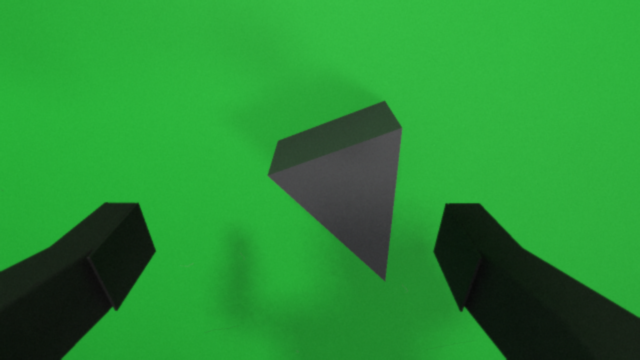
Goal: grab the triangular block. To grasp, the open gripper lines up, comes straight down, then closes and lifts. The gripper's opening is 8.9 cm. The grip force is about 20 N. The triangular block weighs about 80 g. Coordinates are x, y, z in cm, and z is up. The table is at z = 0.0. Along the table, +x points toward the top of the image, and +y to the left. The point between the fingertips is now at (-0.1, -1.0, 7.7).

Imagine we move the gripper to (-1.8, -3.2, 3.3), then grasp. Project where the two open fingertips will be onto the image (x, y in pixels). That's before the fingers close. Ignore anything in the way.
(252, 196) and (446, 196)

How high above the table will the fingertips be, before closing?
3.3 cm

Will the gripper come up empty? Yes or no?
No

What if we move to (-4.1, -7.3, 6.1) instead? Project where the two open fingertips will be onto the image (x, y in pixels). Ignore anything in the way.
(345, 279) and (558, 279)

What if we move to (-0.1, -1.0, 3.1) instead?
(199, 160) and (403, 160)

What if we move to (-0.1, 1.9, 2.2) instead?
(143, 150) and (336, 151)

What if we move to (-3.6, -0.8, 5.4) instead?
(191, 258) and (399, 258)

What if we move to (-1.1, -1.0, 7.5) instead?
(159, 246) and (430, 247)

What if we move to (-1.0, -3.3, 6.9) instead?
(234, 235) and (493, 235)

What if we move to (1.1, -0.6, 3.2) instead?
(183, 135) and (398, 135)

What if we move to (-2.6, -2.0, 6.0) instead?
(211, 250) and (436, 251)
